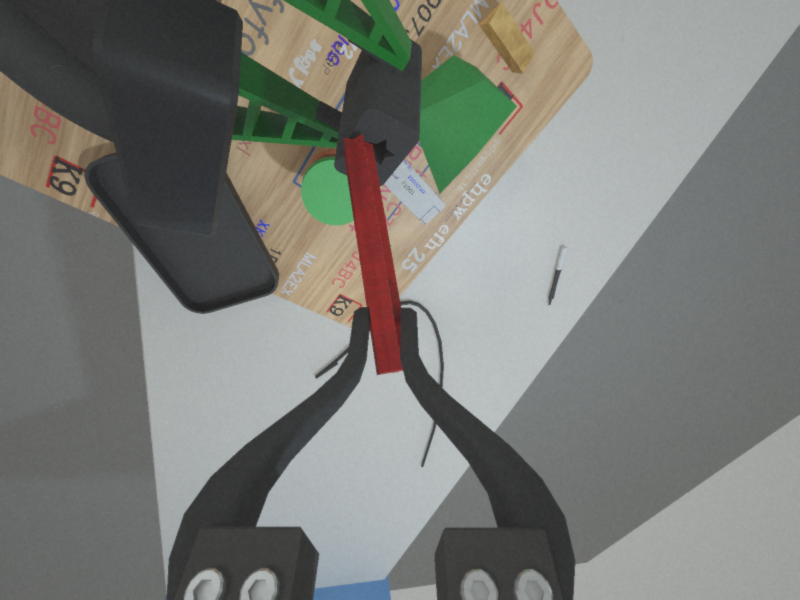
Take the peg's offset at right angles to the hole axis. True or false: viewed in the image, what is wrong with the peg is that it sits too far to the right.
False
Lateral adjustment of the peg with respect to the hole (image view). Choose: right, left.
Right
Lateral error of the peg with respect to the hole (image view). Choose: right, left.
Left
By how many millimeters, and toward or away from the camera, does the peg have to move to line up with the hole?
3.0 mm away from the camera.
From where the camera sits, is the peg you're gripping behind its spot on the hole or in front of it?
In front
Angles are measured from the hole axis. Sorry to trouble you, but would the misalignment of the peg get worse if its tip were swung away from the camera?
No
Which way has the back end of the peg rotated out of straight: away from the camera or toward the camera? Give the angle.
Away from the camera, 5°
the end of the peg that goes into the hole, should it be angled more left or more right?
right
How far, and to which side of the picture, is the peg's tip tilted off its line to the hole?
13° to the left
